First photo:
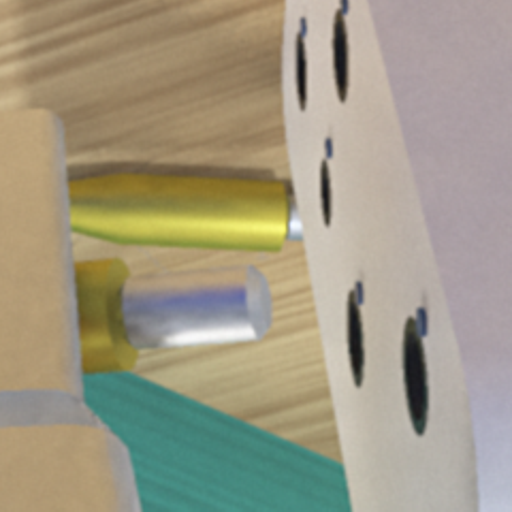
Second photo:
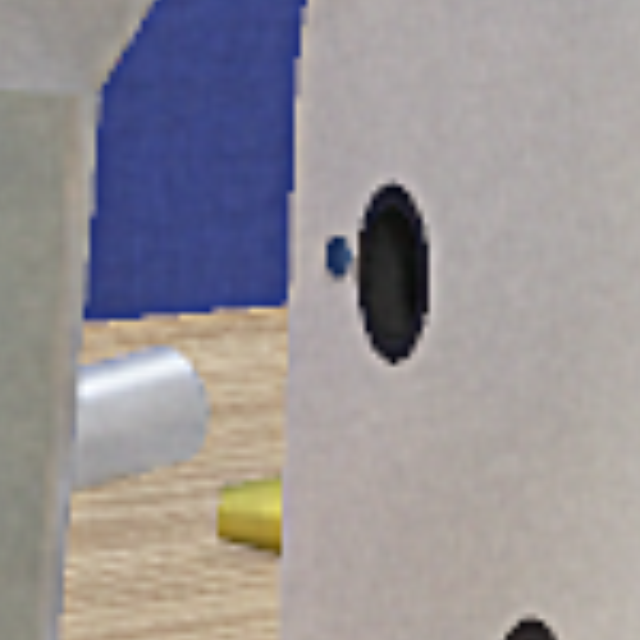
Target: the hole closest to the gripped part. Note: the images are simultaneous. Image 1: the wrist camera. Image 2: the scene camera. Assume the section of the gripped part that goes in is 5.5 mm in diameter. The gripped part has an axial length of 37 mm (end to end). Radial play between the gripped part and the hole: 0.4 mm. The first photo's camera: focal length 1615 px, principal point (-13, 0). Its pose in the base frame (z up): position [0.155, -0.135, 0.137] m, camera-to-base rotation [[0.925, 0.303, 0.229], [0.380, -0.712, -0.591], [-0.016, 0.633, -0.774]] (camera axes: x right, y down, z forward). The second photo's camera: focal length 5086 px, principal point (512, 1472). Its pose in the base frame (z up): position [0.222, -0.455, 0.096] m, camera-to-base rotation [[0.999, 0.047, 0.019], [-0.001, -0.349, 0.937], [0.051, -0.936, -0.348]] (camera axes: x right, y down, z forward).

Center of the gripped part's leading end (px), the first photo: (266, 300)
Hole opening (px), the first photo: (415, 375)
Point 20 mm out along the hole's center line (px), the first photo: (132, 382)
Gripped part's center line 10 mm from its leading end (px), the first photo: (136, 312)
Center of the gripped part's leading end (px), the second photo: (183, 400)
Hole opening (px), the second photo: (393, 273)
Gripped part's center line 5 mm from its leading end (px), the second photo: (100, 423)
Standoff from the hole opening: 9.9 mm
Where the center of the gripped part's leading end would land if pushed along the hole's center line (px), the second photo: (375, 396)
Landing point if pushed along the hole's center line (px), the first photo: (402, 297)

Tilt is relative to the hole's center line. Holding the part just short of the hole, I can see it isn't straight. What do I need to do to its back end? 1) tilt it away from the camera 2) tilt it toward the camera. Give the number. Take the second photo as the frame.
1

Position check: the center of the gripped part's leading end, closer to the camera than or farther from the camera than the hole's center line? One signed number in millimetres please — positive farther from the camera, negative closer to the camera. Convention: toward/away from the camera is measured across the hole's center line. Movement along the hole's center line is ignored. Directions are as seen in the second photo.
2.3

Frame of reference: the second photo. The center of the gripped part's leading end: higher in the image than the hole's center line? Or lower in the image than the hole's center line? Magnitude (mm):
Lower, 5.7 mm

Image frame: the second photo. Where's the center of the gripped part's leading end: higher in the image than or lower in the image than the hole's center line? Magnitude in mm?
Lower, 5.7 mm
